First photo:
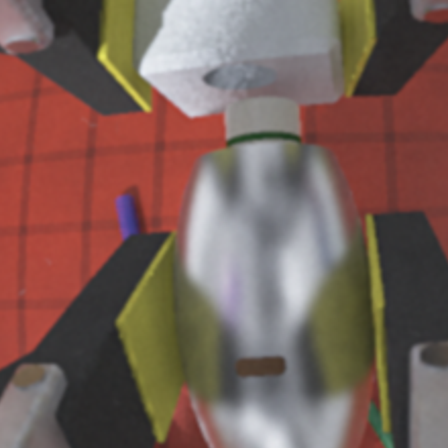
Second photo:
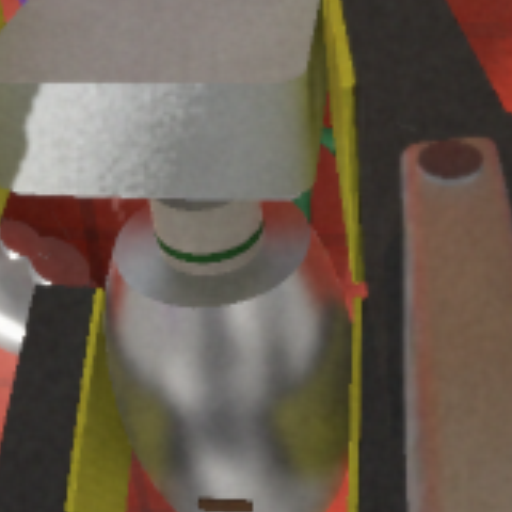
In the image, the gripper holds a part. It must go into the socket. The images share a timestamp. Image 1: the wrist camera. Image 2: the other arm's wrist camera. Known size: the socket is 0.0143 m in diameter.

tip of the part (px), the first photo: (262, 107)
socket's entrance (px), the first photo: (240, 77)
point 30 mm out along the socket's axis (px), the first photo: (247, 237)
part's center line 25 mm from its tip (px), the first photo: (269, 239)
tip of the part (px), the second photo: (201, 178)
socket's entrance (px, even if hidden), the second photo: (163, 155)
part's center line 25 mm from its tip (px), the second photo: (225, 320)
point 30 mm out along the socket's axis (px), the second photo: (197, 332)
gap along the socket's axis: 5.4 mm
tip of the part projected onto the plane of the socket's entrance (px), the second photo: (195, 142)
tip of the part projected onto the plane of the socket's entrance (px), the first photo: (261, 80)
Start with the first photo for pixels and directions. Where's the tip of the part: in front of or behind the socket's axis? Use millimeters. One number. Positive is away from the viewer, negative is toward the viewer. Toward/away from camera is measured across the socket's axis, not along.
+2.3
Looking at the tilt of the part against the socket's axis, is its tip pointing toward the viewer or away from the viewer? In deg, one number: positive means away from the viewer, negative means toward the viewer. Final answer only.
0
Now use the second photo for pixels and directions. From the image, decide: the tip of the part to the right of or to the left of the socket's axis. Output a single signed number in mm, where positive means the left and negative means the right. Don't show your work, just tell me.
-4.1
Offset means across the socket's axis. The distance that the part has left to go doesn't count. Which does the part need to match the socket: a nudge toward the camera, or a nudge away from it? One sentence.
It needs a nudge toward the camera.
